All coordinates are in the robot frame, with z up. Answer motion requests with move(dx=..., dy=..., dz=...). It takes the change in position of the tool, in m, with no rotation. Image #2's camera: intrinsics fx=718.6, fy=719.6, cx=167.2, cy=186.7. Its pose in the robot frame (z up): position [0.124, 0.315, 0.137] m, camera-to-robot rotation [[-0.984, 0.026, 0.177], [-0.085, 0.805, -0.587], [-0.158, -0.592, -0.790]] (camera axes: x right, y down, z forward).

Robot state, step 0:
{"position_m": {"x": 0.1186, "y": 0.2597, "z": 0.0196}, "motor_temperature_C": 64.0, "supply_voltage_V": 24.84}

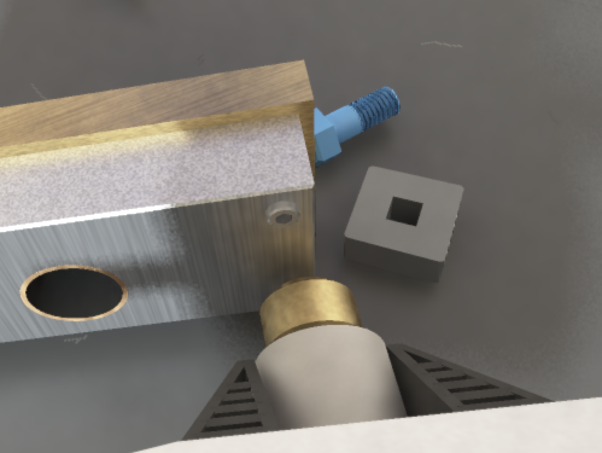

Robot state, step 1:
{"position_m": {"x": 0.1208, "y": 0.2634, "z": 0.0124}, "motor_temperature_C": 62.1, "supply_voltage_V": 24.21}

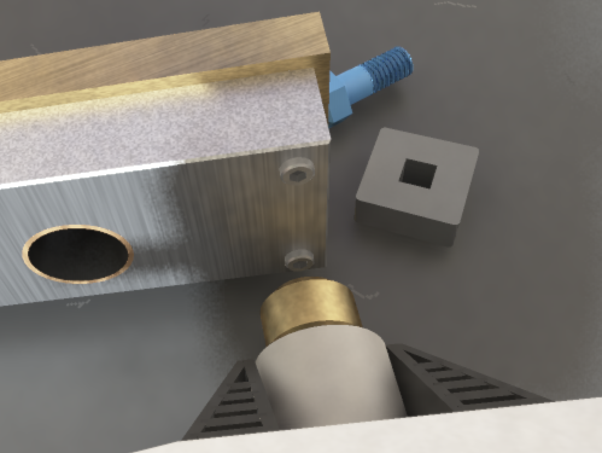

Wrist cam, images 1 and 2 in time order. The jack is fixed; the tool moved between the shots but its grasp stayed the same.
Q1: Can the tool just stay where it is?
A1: move(dx=0.0000, dy=0.0000, dz=0.0000)

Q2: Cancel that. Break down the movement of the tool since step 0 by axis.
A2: {"x": 0.0022, "y": 0.0037, "z": -0.0072}

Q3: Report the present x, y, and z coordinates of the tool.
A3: {"x": 0.1208, "y": 0.2634, "z": 0.0124}
